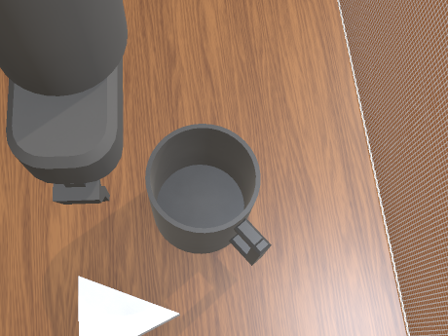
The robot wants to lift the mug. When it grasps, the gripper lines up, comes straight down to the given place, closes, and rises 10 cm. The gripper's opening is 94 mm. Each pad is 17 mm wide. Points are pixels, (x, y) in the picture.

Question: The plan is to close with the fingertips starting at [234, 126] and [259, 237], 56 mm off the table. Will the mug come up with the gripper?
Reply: No.
